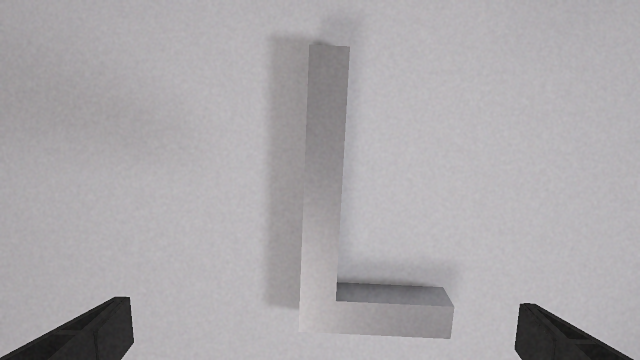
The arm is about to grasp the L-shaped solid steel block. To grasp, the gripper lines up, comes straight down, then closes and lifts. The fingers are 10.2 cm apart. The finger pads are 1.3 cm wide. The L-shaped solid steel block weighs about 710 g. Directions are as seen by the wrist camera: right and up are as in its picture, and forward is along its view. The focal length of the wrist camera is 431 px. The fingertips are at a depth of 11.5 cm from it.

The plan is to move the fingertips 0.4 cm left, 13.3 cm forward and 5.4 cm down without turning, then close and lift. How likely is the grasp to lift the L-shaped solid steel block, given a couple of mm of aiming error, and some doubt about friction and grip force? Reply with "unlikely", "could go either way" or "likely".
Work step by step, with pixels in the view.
Open fingertips: (225, 338) and (403, 341)
Their height above the table: 1.0 cm
Way in: clear.
Between the pads: nothing. They close 0.4 cm to the side of it.
Answer: unlikely

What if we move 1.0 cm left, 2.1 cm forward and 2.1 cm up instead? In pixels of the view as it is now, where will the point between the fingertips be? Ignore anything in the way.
(291, 235)

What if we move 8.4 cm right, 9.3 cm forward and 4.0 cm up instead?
(496, 176)
